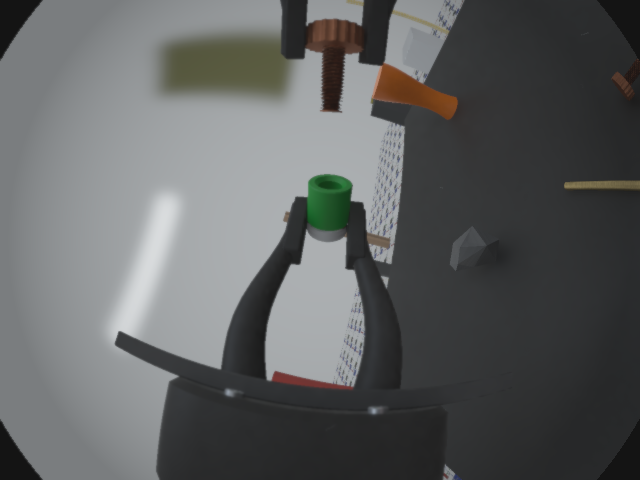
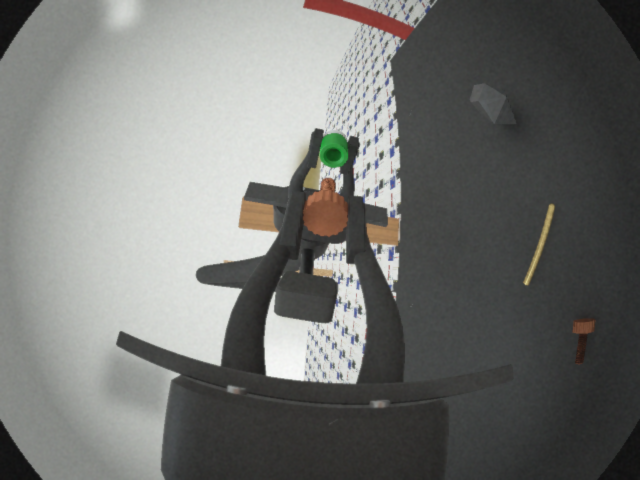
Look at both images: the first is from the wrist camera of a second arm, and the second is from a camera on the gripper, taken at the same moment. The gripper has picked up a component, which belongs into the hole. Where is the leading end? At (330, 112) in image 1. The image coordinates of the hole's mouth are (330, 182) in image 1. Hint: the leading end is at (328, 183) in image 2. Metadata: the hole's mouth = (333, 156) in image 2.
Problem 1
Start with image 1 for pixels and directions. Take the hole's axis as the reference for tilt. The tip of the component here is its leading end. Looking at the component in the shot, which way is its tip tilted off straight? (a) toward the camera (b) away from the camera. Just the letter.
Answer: a

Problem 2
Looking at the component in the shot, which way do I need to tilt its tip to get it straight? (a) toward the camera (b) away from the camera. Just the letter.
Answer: b

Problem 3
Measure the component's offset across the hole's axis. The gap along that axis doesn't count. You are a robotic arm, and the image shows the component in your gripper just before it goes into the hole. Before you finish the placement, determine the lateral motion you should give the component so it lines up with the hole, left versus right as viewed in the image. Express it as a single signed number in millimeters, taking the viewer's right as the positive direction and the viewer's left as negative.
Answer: +1.6 mm

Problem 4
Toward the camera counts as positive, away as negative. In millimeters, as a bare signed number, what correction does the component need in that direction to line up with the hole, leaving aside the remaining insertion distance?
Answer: -1.9

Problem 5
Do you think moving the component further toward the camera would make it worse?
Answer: Yes
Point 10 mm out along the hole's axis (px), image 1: (332, 158)
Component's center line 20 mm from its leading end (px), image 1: (333, 56)
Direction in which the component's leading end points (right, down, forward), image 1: [-0.04, 0.84, 0.54]
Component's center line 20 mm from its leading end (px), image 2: (326, 204)
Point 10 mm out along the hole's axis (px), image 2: (333, 164)
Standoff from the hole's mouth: 27.8 mm
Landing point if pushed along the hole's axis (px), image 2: (330, 158)
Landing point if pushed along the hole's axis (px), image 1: (326, 184)

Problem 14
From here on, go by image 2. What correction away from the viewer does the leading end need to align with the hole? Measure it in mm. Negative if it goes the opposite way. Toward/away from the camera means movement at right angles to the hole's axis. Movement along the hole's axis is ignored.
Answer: -1.7

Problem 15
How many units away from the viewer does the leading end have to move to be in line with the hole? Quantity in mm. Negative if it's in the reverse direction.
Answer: -1.7
